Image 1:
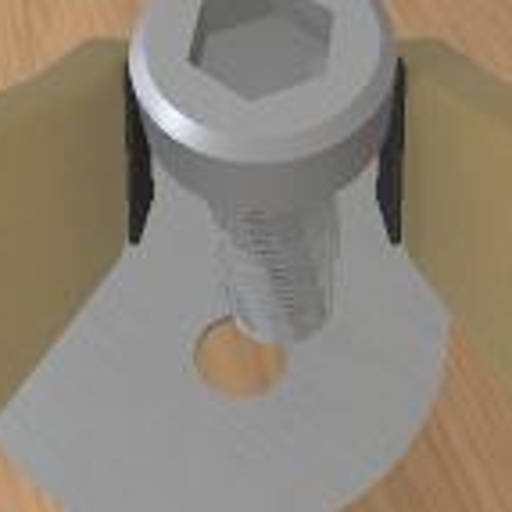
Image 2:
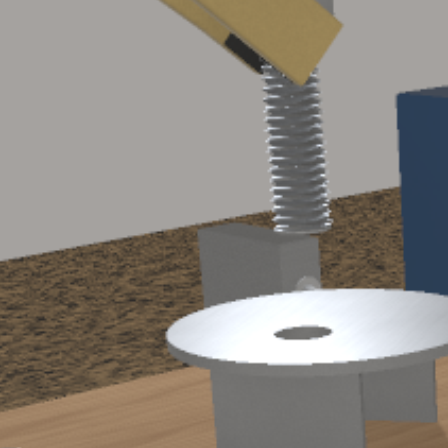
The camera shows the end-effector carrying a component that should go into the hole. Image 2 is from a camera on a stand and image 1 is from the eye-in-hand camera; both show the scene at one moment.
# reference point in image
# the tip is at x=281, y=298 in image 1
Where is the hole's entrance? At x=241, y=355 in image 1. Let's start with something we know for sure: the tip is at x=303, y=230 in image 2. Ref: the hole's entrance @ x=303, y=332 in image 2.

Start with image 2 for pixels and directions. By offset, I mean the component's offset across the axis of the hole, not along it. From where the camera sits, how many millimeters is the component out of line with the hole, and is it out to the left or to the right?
2 mm, to the right
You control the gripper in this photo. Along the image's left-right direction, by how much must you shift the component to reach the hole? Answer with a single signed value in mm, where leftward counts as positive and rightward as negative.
+2 mm
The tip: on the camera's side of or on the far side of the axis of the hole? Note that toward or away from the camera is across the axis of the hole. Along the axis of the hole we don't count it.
Camera's side
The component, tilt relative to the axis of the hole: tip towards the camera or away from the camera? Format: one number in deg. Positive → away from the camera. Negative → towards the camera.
-2
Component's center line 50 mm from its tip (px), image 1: x=271, y=169
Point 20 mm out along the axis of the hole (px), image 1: x=238, y=325
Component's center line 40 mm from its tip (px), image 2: x=293, y=106
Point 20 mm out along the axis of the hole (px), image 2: x=299, y=275
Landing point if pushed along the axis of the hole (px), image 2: x=310, y=337
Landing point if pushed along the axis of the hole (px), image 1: x=278, y=356
